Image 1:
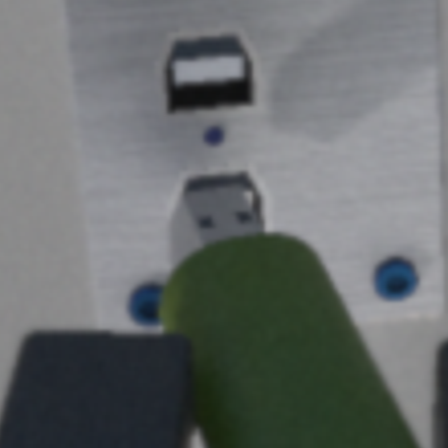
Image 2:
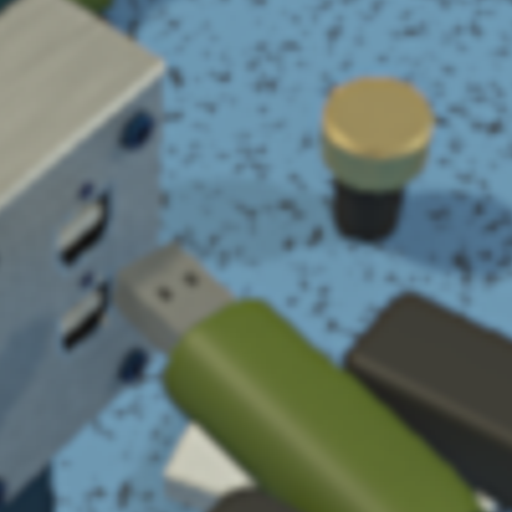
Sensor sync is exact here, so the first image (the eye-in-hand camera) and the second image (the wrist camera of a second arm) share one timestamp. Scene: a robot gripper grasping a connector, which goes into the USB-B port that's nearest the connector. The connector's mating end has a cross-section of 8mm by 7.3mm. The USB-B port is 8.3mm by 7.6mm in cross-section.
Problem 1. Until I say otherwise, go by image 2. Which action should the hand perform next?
Tilt the connector's tail end 8° toward the top of the picture and 7° to the far side, pivoting on its leading end. Twist it 4° counterclockwise, as seen from its tail end. Move the connector 1 mm toward the top of the picture and 3 mm to the near side. Then guide it straight in.
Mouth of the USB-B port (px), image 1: (220, 208)
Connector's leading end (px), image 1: (210, 221)
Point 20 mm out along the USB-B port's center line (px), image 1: (230, 330)
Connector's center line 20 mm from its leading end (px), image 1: (266, 350)
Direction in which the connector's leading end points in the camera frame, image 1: [-0.30, -0.35, 0.89]
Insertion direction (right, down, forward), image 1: [-0.11, -0.35, 0.93]
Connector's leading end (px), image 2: (141, 278)
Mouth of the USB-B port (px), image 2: (85, 231)
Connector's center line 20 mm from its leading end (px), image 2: (264, 395)
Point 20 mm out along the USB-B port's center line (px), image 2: (231, 329)
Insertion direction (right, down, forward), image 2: [-0.75, -0.52, 0.42]
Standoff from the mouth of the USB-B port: 7 mm
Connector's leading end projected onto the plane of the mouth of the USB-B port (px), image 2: (91, 244)
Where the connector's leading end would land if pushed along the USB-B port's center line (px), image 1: (207, 182)
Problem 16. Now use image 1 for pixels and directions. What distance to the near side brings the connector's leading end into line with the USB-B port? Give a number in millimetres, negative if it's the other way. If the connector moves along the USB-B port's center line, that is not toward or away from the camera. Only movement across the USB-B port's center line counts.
-3
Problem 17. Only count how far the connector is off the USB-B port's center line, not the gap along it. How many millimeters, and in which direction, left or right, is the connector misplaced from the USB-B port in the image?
1 mm, left
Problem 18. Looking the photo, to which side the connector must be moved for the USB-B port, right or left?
Right
